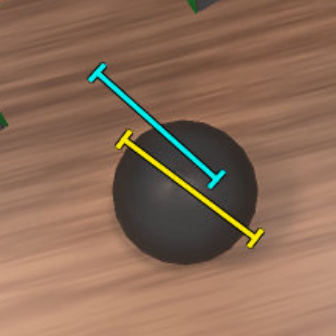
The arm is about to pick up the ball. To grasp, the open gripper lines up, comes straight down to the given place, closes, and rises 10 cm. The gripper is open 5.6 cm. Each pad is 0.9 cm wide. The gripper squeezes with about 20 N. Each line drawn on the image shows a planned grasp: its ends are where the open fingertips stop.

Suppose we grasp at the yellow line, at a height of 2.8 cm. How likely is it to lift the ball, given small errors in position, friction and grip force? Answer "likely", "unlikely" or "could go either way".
likely
